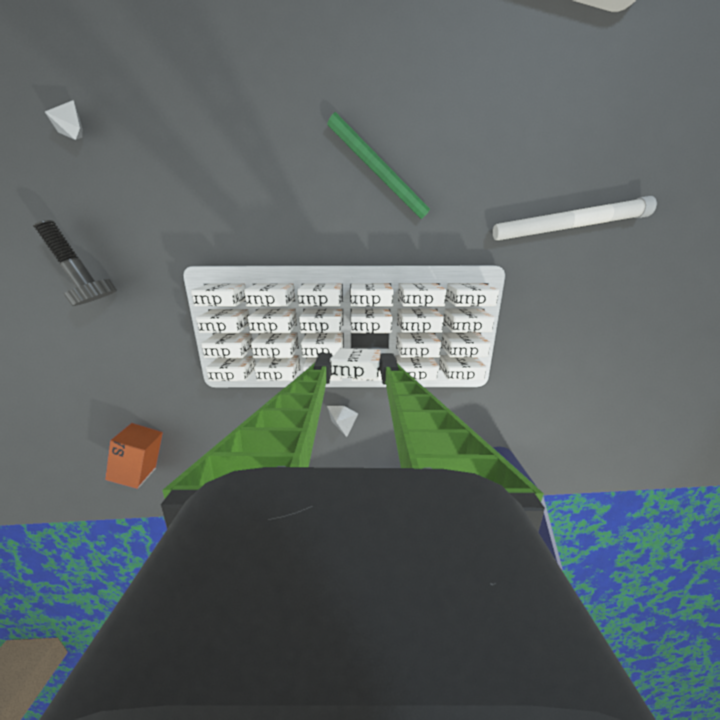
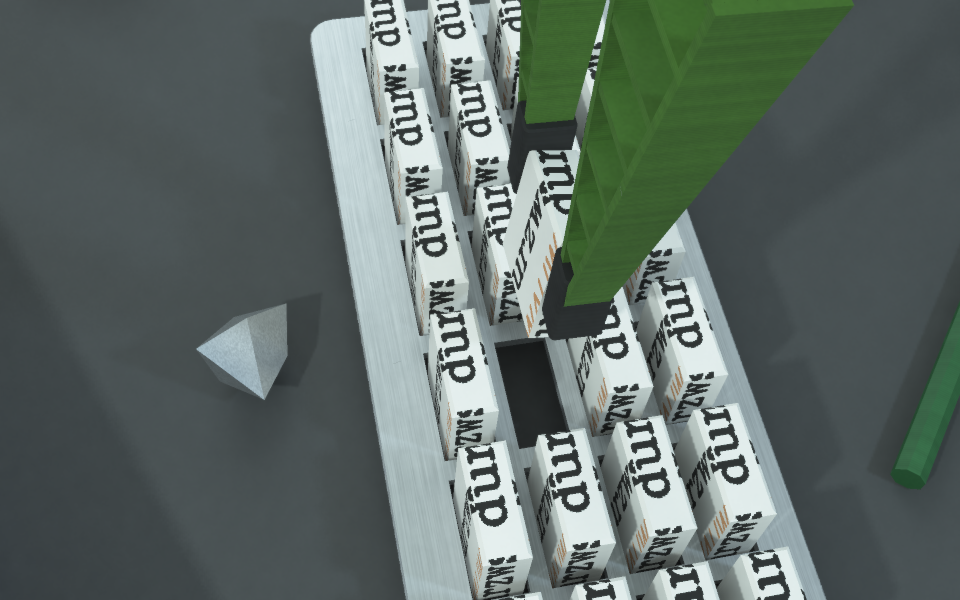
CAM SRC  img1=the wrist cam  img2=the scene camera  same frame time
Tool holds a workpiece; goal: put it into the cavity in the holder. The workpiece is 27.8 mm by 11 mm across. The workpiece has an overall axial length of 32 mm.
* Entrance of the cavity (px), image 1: [370, 340]
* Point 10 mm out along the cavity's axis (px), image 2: [535, 371]
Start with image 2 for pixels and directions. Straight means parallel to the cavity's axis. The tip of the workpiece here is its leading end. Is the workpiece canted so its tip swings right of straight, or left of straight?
Left
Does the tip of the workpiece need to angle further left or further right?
Further right
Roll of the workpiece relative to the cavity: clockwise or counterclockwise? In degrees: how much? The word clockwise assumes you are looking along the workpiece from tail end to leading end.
Clockwise, 1 deg
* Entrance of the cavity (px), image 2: [532, 390]
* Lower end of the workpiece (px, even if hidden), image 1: [359, 357]
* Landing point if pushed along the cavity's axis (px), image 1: [359, 341]
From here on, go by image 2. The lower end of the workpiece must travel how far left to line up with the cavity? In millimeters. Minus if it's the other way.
-3
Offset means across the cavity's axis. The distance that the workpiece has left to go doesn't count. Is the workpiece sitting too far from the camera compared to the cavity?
Yes
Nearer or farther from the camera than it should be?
farther
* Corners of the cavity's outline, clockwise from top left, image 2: [493, 342], [544, 335], [572, 440], [519, 449]
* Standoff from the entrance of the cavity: 34 mm
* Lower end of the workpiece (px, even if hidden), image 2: [537, 291]
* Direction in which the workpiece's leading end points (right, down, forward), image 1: [0.10, -0.23, 0.97]
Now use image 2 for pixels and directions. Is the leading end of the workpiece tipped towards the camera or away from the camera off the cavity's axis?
Towards
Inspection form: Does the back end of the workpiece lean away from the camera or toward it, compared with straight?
The back end leans 9° away from the camera.
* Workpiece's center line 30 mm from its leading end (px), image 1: [354, 368]
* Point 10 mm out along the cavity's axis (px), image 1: [370, 344]
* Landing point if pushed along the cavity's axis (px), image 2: [523, 362]
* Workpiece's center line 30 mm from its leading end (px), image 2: [566, 201]
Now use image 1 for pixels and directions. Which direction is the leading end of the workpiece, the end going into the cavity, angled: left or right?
right
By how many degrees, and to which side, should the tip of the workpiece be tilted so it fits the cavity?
6° to the left
